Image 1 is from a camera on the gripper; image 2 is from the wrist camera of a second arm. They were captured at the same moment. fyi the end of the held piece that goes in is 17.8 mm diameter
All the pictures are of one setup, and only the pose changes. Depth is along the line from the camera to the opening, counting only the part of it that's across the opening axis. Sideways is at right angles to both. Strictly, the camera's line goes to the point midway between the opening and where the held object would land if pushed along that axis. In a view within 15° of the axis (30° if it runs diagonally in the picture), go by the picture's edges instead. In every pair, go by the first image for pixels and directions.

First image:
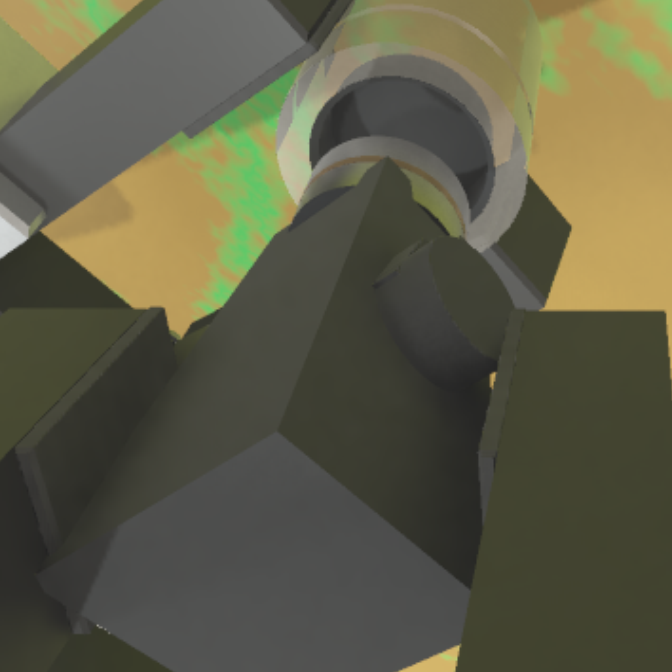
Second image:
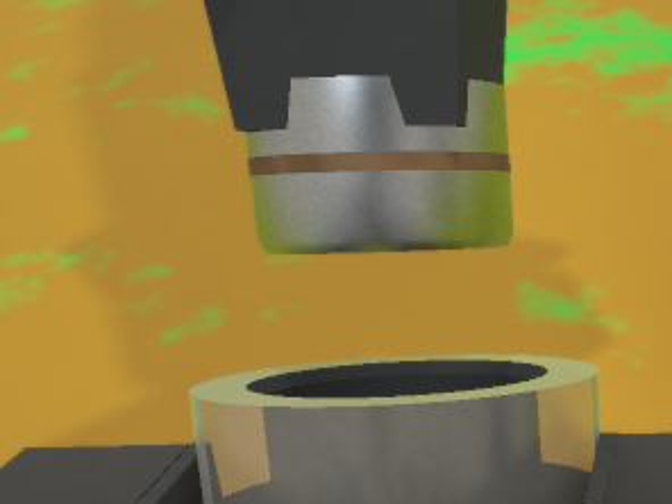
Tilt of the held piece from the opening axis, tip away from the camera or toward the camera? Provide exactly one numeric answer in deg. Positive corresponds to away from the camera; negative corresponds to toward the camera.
0

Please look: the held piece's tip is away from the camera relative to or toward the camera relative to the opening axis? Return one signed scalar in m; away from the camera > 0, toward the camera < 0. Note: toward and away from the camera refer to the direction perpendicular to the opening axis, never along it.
0.0000

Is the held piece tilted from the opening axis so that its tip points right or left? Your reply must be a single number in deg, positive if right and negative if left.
0
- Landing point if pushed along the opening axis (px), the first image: (402, 164)
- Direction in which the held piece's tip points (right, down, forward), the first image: [0.02, -0.68, 0.73]

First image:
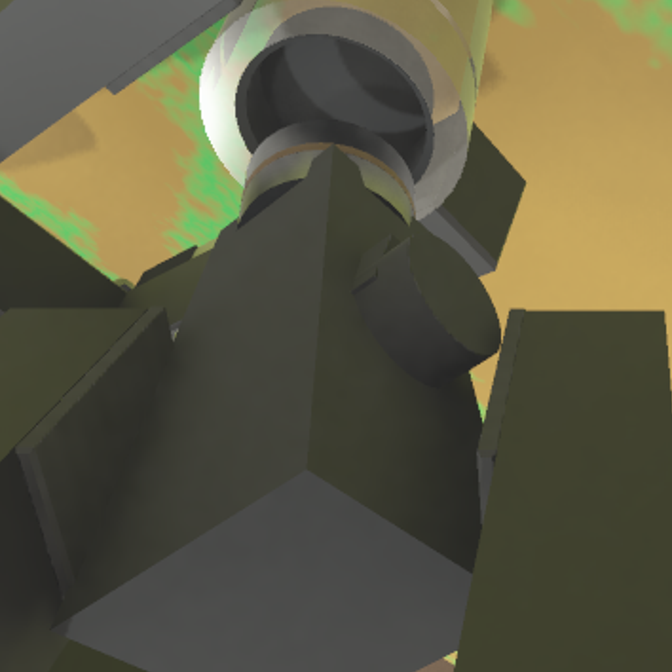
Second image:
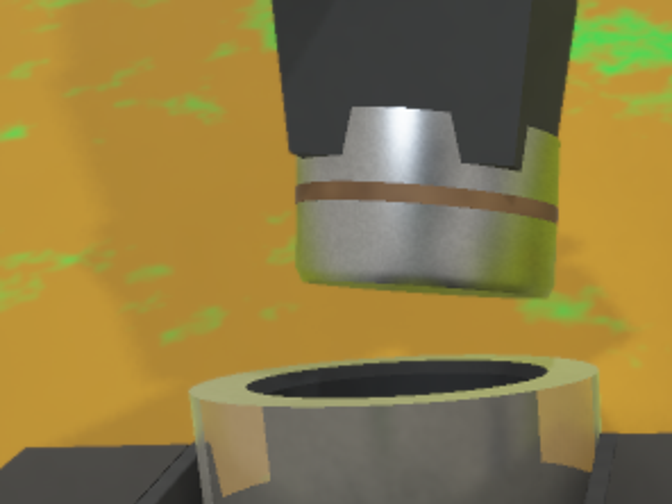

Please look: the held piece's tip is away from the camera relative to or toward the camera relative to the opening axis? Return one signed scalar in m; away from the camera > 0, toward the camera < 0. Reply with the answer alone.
0.0032

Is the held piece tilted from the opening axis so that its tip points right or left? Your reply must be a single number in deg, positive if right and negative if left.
-7
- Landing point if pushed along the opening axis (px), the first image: (342, 155)
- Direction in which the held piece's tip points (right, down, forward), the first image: [-0.12, -0.74, 0.66]
